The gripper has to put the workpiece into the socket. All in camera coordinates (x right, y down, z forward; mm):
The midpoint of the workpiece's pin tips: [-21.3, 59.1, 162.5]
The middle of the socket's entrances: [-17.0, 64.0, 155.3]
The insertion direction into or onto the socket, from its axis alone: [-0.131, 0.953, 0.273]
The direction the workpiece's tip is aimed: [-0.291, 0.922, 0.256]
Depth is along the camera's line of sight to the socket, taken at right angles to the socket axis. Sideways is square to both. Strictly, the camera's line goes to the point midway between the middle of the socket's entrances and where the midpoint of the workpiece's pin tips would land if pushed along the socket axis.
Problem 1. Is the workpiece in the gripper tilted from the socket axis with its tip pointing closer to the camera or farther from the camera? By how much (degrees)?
0.0°
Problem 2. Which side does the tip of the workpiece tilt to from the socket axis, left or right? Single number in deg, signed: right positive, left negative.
-9.4
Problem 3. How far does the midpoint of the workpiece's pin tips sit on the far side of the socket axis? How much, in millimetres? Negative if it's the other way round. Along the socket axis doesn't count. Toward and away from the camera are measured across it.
9
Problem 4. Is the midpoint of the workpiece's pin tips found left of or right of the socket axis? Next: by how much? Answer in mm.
Left, 4 mm
